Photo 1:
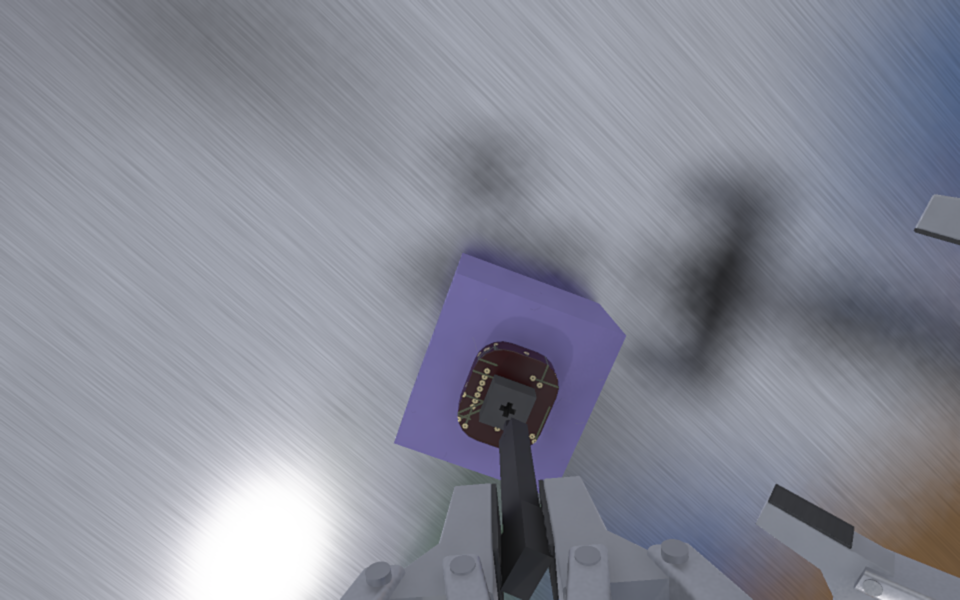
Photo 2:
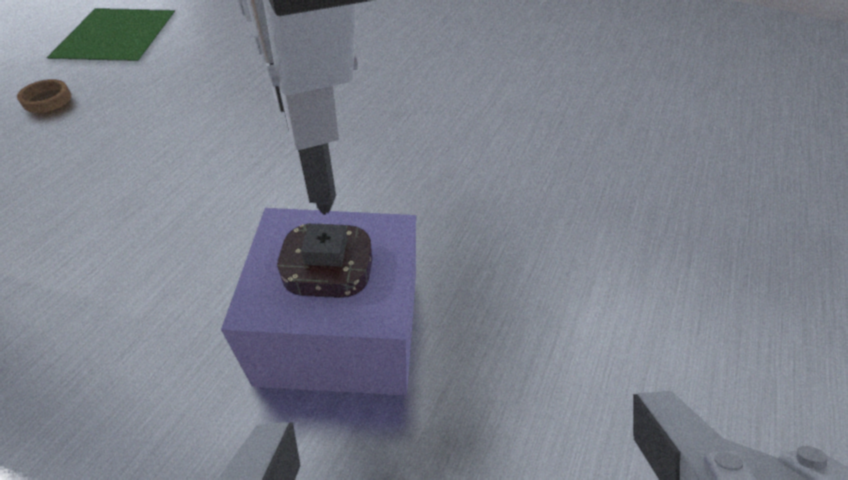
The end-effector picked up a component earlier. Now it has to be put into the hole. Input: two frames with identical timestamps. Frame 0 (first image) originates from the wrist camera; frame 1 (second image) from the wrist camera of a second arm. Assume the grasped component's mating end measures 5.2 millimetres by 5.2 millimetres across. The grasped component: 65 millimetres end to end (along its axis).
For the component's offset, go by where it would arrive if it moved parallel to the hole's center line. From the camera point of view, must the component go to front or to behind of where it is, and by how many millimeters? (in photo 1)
To behind, 2 mm

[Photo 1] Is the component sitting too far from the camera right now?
No

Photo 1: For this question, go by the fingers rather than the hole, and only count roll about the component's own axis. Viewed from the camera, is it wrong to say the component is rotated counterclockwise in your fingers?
Yes

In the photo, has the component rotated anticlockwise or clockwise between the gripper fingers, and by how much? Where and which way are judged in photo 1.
It has rotated 31° clockwise between the fingers.

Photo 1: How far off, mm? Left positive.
-1 mm

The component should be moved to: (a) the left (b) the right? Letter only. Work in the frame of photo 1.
a
